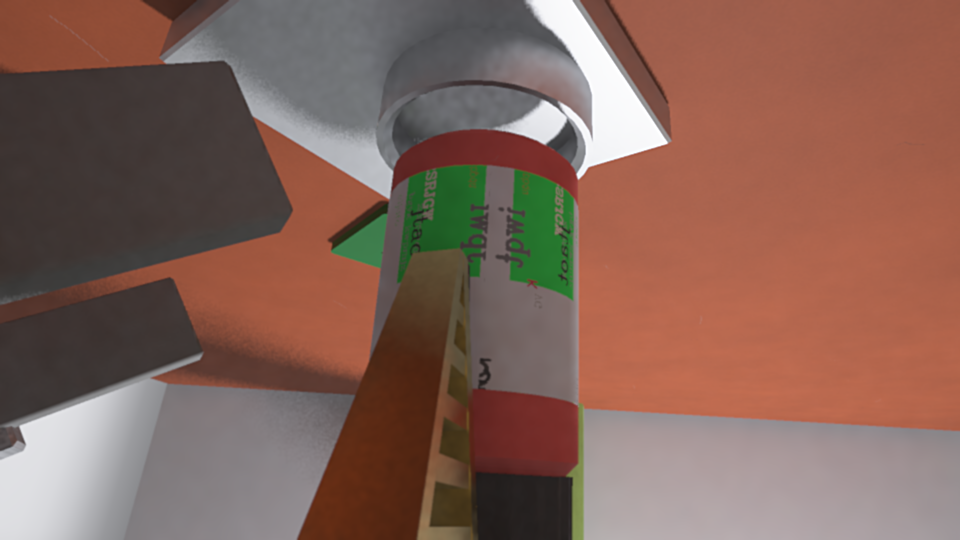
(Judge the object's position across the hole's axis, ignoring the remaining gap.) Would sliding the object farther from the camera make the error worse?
No
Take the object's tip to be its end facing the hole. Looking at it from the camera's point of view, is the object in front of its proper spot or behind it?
front
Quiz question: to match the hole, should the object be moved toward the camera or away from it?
Away from it
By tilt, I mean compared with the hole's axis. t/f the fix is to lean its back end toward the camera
true
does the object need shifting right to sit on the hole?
no
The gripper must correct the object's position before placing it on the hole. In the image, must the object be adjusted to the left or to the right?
To the left
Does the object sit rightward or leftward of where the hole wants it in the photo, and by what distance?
Rightward, 0.7 mm
